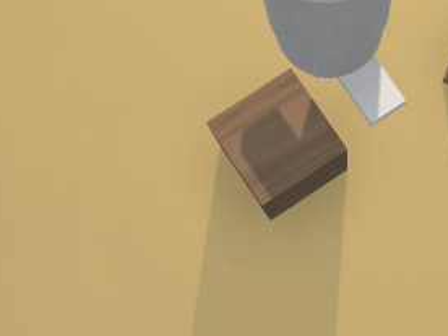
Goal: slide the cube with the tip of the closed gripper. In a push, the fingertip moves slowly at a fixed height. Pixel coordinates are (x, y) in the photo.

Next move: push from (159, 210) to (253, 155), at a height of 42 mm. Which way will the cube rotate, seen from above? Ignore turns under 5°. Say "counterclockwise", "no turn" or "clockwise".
no turn
